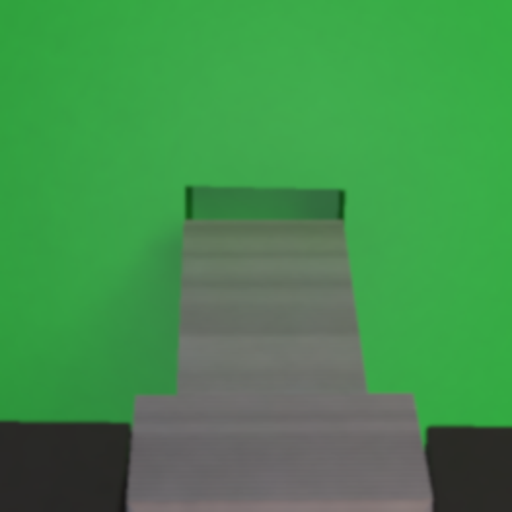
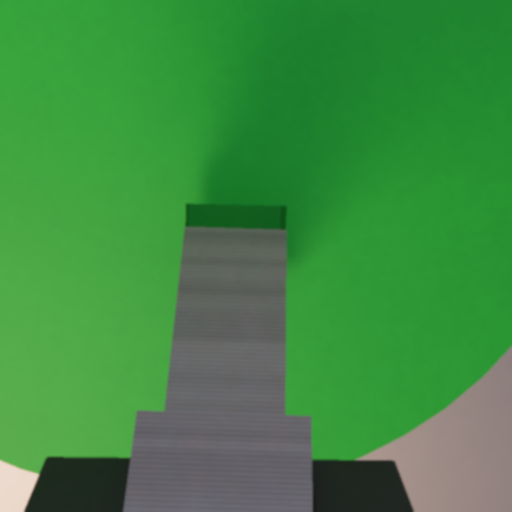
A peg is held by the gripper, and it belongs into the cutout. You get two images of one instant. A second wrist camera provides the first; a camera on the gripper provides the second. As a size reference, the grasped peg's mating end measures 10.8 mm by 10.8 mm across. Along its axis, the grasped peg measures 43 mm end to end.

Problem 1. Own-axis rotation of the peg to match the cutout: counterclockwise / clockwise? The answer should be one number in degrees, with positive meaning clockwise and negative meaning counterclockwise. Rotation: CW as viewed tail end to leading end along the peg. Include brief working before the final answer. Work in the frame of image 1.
Across its leading end, its midline runs from (183, 293) to (341, 293)
Matched to the cutout, that would run from (183, 293) to (341, 294)
So it's rolled about 1° counterclockwise
Answer: 1
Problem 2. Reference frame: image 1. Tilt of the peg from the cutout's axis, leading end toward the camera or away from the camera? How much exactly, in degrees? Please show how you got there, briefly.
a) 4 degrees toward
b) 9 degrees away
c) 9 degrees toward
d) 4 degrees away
Leading end at (263, 293)
20 mm back along its center line: (269, 431)
If it were straight, that would be at (257, 477)
The difference has a component of 43.3 px toward the camera
At about 13.53 px/mm, that's 43.3 / 13.53 = 3.2 mm
Its tail end leans asin(3.2 / 20) = 9° that way, so its leading end points away from the camera
Answer: b
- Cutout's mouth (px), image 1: (264, 255)
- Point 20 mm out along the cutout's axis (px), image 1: (259, 428)
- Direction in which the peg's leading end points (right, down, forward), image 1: [-0.05, -0.29, 0.96]
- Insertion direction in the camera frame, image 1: [-0.01, -0.44, 0.90]
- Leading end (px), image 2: (234, 268)
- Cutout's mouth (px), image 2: (234, 249)
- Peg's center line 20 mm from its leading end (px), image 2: (227, 396)
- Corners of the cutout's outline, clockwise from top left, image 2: (185, 203), (286, 206), (282, 294), (184, 291)
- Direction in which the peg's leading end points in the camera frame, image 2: [0.02, -0.57, 0.82]
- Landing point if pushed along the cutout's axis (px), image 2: (234, 248)
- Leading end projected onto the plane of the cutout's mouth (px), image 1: (264, 257)
